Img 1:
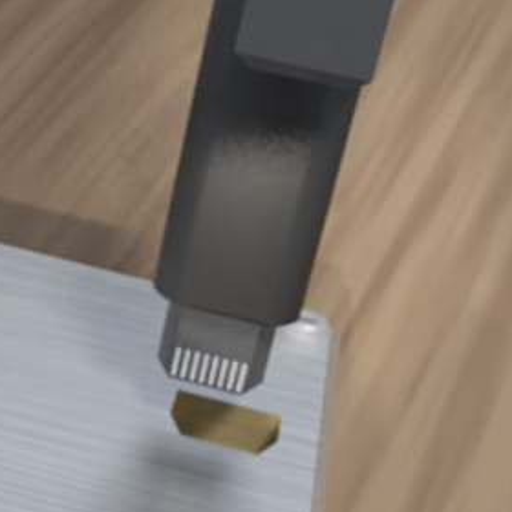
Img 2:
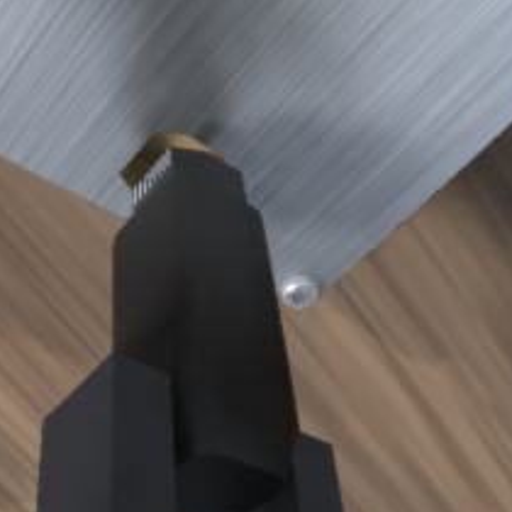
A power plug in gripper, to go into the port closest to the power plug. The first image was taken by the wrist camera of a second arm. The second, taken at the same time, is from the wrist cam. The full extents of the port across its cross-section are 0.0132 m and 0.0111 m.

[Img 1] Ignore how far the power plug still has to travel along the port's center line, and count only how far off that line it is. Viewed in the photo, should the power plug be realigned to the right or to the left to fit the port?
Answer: Right

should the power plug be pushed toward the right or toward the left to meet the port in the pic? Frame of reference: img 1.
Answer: toward the right
